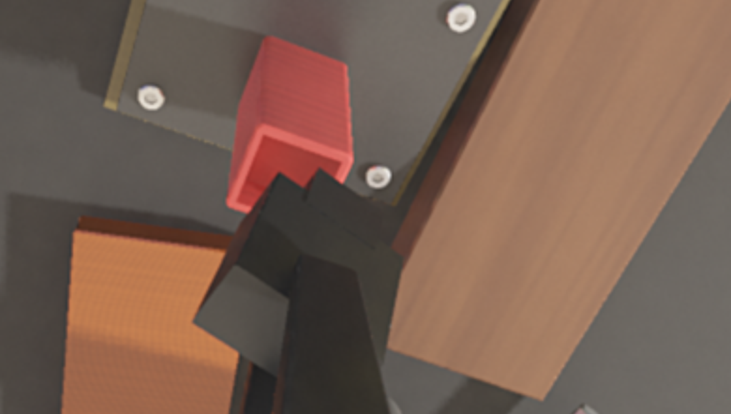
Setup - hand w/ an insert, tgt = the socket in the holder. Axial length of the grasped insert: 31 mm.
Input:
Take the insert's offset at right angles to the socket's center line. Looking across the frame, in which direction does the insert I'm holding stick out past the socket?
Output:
To the right.

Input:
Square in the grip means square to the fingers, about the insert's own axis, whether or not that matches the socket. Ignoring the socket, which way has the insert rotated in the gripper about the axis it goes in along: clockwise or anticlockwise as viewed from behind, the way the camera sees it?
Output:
clockwise

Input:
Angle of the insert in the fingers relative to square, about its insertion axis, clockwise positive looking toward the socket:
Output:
+12°

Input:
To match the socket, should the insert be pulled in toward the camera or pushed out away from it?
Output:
Pushed out

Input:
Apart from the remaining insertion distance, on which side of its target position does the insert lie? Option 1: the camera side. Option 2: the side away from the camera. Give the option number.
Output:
1

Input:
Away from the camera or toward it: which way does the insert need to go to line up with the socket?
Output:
away

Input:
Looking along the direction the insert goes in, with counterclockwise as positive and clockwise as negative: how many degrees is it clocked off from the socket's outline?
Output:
-12°

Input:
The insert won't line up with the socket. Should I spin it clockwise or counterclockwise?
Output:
Spin it 12° counterclockwise.

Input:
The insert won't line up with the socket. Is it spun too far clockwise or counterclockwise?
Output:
It's spun 12° too far clockwise.

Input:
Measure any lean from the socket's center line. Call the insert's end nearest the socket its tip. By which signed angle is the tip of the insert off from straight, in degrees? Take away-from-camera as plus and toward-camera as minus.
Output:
+4°

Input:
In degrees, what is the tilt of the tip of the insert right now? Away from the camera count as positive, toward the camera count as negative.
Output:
+4°

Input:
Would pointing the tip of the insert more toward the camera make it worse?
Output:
No

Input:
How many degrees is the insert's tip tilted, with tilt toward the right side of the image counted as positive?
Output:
11°

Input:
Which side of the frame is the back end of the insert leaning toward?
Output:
Left

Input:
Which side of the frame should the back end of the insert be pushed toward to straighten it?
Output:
Right
